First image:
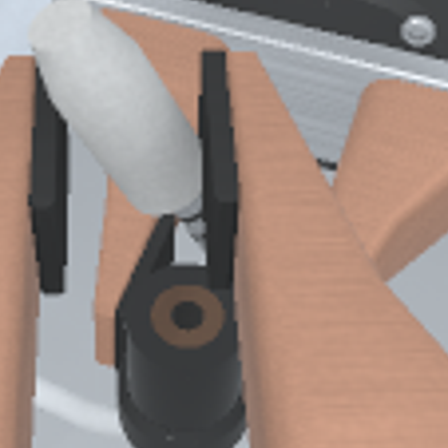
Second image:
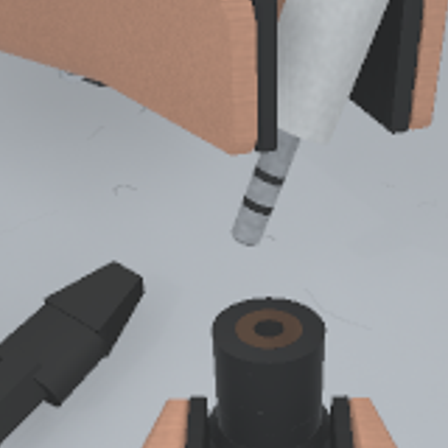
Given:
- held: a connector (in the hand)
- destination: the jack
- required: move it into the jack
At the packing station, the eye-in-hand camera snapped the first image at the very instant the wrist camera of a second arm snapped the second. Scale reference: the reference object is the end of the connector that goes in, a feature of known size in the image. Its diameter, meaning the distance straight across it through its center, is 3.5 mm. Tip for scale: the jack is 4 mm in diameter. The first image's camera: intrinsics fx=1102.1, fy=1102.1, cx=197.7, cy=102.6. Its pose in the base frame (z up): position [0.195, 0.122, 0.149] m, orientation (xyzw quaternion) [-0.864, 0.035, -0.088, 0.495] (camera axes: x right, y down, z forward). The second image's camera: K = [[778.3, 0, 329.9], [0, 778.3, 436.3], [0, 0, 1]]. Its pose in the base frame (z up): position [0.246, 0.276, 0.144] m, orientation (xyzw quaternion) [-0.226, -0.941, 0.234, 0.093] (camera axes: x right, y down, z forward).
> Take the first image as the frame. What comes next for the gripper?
Swing the connector's tail end 24 deg to the right and 3 deg away from the viewer, pivoting on its tip. Shift the connector 3.1 mm to the left and 0.9 mm toward the viewer. Then guide it straight in.
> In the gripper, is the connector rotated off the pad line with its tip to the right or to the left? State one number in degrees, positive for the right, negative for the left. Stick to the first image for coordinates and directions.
24
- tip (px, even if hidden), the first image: (218, 245)
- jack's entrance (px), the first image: (187, 315)
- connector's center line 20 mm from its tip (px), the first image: (144, 142)
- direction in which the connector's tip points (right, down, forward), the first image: [0.38, 0.60, 0.71]
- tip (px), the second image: (243, 241)
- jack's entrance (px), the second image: (268, 328)
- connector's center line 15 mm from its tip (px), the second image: (292, 115)
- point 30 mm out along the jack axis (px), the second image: (266, 89)
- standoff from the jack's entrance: 13.4 mm
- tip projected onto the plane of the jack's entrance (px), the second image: (247, 336)
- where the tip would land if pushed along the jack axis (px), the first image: (214, 310)
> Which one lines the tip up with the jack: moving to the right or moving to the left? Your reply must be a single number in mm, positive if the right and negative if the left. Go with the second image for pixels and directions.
2.8
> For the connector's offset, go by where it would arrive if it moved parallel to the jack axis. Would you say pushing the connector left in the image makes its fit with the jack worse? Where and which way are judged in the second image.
Yes
